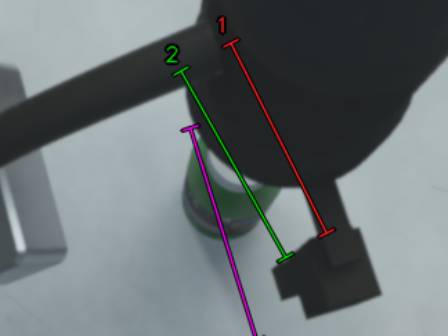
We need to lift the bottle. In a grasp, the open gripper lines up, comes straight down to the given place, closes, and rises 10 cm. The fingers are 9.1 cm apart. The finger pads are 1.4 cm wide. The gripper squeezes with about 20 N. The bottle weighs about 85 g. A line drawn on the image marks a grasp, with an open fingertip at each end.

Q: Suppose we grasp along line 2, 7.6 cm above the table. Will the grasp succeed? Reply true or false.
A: true
